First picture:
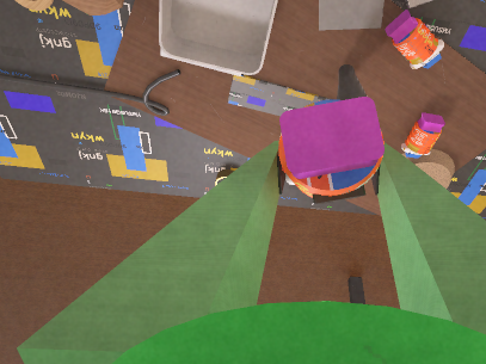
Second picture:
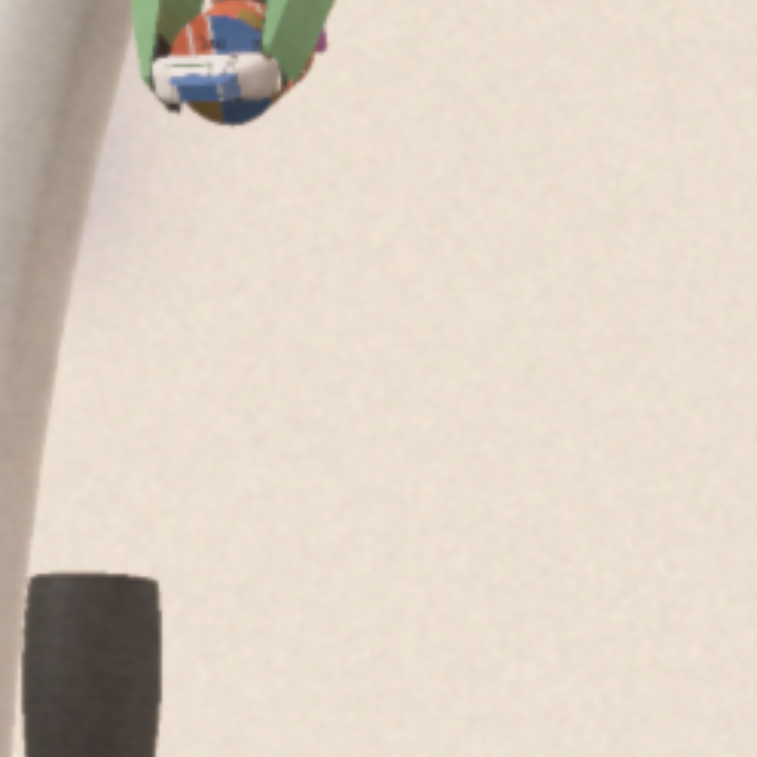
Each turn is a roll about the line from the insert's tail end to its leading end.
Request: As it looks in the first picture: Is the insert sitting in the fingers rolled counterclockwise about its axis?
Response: yes

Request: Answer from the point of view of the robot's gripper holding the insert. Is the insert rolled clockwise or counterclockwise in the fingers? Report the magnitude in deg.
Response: counterclockwise, 11°

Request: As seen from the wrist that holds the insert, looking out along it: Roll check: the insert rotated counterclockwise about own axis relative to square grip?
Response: yes

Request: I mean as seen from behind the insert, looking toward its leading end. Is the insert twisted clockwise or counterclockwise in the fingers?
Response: counterclockwise
